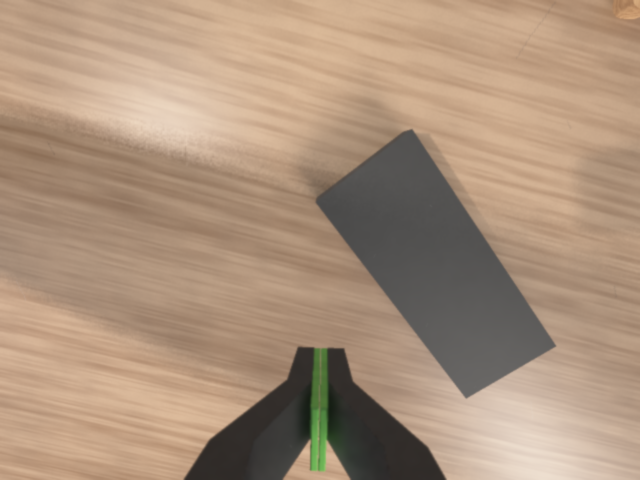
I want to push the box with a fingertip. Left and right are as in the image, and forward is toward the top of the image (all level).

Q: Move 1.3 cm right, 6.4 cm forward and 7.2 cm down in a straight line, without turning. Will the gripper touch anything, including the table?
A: Yes.
